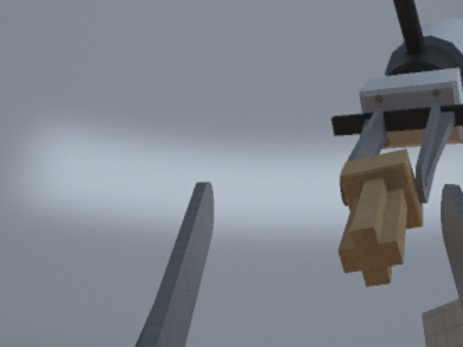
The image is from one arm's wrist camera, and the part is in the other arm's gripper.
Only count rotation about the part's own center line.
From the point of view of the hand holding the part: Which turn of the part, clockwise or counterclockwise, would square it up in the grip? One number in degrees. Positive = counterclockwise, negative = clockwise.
7

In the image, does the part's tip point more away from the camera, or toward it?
toward

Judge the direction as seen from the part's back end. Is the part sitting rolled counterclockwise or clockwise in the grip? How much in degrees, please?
7 degrees clockwise
